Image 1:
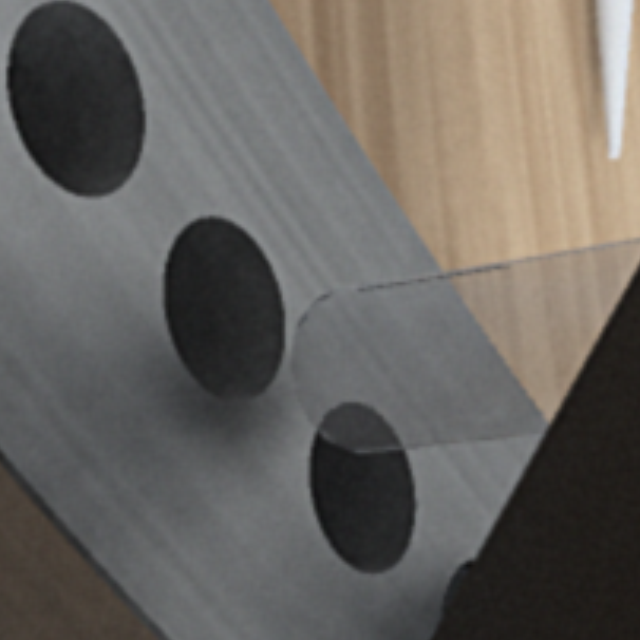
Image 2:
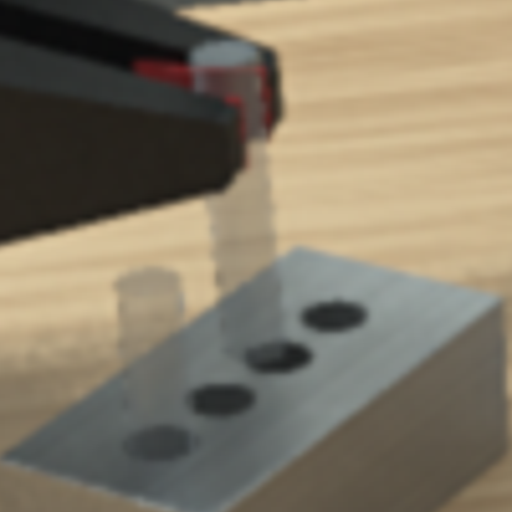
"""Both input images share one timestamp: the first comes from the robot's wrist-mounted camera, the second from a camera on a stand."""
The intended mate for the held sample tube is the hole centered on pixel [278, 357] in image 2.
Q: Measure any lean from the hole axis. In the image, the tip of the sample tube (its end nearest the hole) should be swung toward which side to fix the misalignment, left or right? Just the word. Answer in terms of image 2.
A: left

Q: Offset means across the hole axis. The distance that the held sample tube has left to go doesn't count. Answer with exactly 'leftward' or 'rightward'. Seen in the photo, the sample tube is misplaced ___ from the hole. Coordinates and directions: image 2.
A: leftward

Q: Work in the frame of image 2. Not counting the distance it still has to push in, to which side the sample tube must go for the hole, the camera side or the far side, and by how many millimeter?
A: To the far side, 5 mm.

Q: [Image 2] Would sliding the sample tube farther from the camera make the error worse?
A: No

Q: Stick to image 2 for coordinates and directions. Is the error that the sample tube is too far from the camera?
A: No
